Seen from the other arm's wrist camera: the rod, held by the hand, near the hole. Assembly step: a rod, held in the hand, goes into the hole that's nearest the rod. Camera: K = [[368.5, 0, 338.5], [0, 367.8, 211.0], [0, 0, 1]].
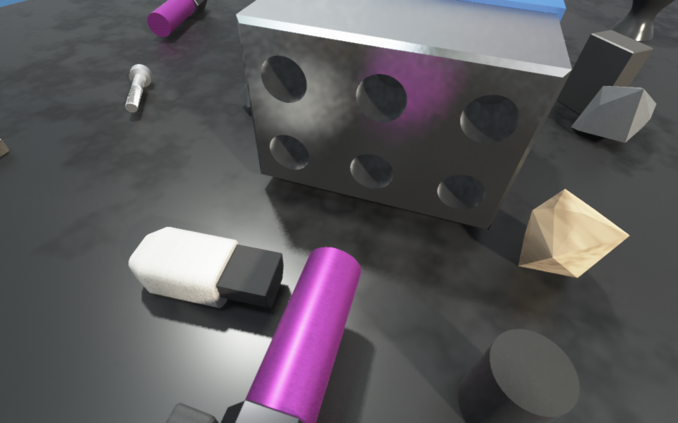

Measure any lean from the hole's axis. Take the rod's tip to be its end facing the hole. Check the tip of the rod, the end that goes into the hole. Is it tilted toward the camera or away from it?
Away from it
